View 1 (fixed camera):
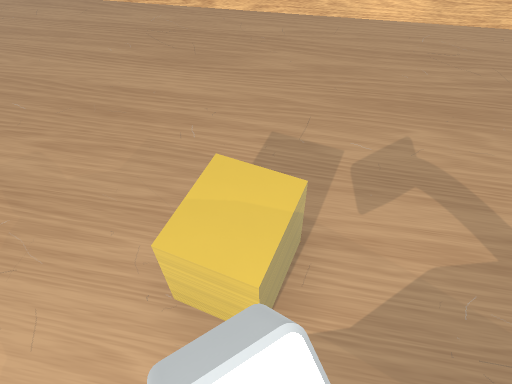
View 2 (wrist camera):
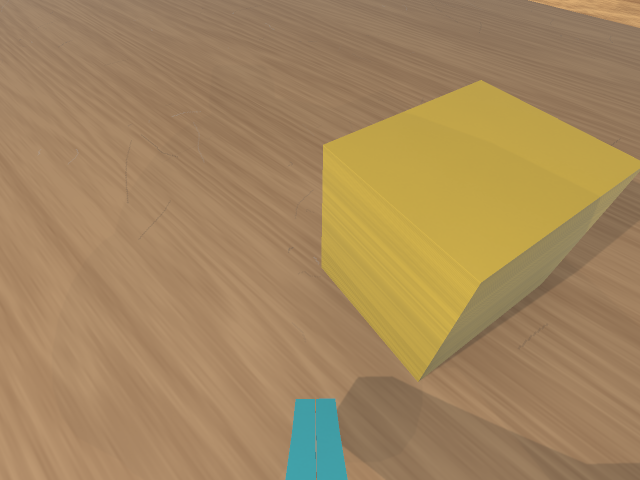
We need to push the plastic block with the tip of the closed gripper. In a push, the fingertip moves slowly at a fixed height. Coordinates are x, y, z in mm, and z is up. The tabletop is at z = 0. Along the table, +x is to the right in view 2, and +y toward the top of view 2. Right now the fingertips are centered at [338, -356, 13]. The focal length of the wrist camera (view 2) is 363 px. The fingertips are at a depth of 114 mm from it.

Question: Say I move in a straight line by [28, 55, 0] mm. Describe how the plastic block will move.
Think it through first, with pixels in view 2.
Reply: The push goes from [315, 417] to [385, 272].
In view 2, it goes mostly up.
The center of mass is at [450, 226]. Projected to the push's height, it's at [437, 257].
The push's line passes left of the center of mass.
Pushing up, left of the center of mass, turns it clockwise.
Answer: It slides, and turns clockwise by about 10° (seen from above).

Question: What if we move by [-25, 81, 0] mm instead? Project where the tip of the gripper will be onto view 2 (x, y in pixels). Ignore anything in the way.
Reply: [263, 225]
